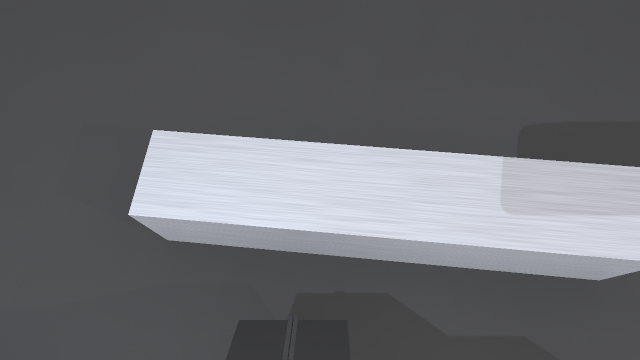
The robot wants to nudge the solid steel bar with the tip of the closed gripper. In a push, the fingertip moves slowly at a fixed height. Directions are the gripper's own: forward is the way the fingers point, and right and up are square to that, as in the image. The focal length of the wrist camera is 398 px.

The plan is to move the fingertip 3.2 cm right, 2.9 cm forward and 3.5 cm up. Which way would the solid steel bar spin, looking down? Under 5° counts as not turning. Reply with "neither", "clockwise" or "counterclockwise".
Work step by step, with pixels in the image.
The push goes from (294, 348) to (396, 196).
In the image, it goes mostly up.
The center of mass is at (383, 207).
The push's line passes through the center of mass.
Pushing up, through the center of mass, slides it with almost no turn.
Answer: neither

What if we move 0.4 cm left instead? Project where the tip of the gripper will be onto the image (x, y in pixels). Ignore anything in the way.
(281, 348)

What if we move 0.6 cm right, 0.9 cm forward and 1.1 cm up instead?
(315, 297)
